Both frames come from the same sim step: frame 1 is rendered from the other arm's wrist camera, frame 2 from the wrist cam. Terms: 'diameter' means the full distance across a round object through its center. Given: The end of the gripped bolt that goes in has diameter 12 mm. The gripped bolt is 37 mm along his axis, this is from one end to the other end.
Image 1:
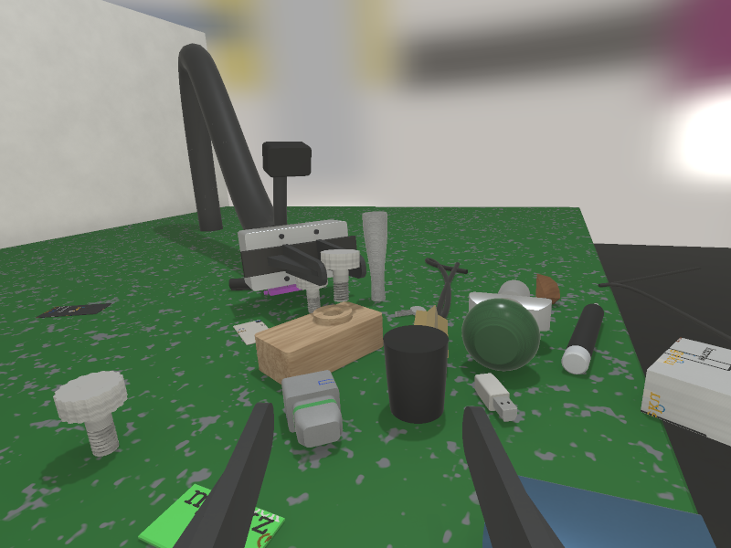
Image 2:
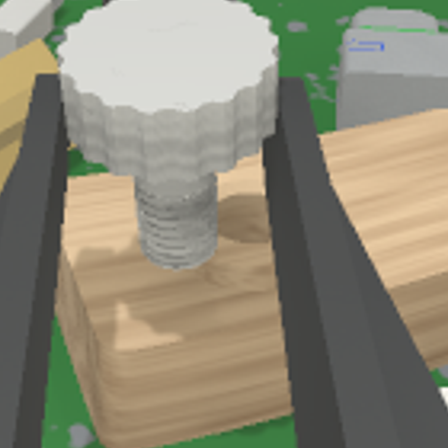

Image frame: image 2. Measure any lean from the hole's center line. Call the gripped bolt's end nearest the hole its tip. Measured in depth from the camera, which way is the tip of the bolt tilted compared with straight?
Away from the camera

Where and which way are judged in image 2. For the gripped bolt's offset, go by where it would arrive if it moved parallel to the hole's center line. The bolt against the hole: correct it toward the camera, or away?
away

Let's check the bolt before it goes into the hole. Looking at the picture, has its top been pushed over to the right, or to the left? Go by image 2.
Left
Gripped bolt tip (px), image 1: [341, 300]
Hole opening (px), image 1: [332, 311]
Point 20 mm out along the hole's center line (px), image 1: [330, 285]
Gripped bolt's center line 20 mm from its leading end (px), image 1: [340, 274]
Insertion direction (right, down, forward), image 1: [0.05, 0.96, 0.28]
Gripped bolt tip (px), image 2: [179, 243]
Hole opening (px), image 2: [251, 210]
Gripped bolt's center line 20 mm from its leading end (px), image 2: [173, 144]
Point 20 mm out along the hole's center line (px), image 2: [260, 109]
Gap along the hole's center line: 2.8 mm
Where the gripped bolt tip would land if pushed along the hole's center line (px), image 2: [178, 257]
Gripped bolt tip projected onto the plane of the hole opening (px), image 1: [341, 303]

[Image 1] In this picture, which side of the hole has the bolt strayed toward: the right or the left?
It has strayed toward the right.

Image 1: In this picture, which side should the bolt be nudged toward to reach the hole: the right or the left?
It should be nudged toward the left.
